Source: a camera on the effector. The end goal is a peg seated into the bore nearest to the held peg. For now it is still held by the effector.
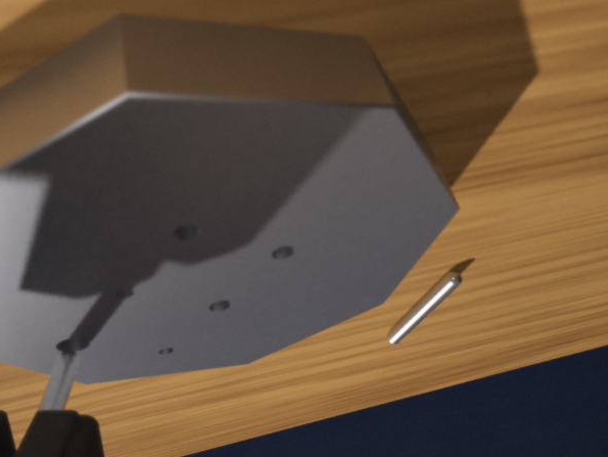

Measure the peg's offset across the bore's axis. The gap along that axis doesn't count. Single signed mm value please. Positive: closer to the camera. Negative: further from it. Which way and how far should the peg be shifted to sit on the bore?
2.9
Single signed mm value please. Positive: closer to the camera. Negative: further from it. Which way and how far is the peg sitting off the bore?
-2.9
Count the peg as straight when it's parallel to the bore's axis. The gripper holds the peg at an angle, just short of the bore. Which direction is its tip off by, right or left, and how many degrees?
Right, 17 degrees
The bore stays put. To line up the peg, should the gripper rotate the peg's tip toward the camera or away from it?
Rotate the tip 11° toward the camera.
